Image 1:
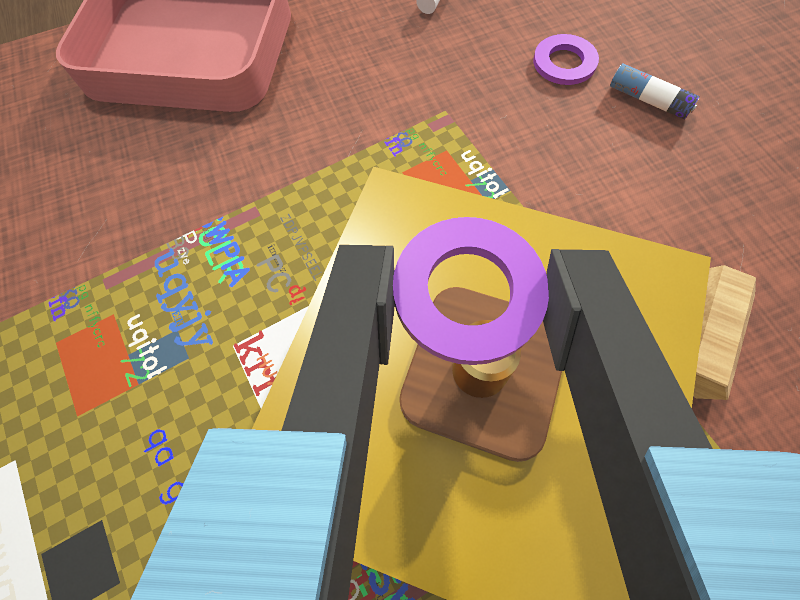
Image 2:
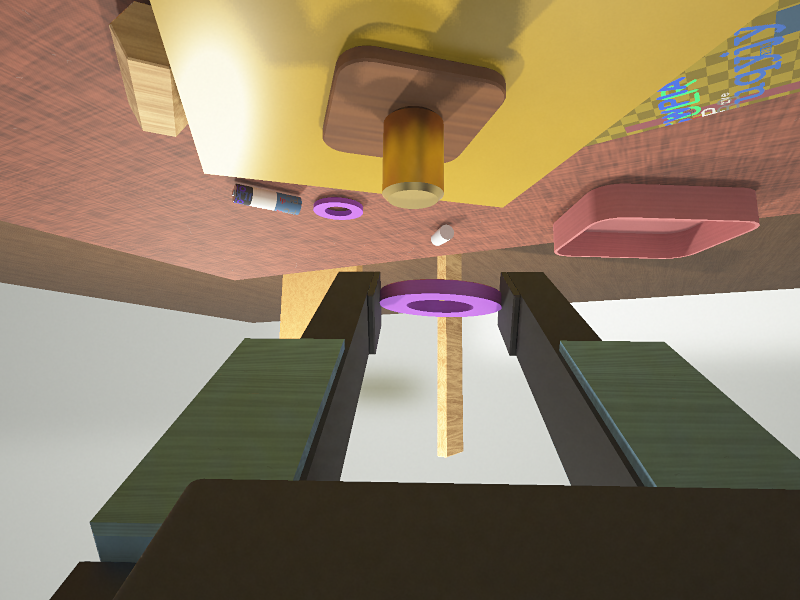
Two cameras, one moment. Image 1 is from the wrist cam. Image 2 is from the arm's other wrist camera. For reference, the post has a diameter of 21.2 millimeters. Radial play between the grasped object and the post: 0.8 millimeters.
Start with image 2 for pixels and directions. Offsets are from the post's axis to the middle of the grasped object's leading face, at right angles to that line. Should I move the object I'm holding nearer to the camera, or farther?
I should move it nearer.

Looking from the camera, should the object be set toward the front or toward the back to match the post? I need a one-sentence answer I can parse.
It should be set toward the front.

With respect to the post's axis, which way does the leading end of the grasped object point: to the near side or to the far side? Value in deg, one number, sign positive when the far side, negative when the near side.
2

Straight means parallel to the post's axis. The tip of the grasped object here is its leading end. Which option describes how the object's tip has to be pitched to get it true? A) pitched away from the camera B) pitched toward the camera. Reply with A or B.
B

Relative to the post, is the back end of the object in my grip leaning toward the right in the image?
No

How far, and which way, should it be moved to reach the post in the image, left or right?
9.4 mm left

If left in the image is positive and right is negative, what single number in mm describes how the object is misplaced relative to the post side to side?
-9.4 mm
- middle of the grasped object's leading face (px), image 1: (468, 291)
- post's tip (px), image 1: (489, 347)
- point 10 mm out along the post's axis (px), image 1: (493, 338)
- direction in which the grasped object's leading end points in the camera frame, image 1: [0.00, 0.37, 0.93]
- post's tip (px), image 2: (412, 199)
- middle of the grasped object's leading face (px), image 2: (440, 293)
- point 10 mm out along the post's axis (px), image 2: (412, 228)
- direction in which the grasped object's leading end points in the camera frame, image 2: [0.05, -0.98, 0.20]
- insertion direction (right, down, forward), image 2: [0.01, -0.98, 0.18]
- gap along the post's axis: 31.3 mm
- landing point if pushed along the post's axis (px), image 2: (440, 206)
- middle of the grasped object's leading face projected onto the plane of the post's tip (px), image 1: (460, 329)

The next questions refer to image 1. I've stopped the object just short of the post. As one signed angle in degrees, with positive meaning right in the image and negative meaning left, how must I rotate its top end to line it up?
-3°
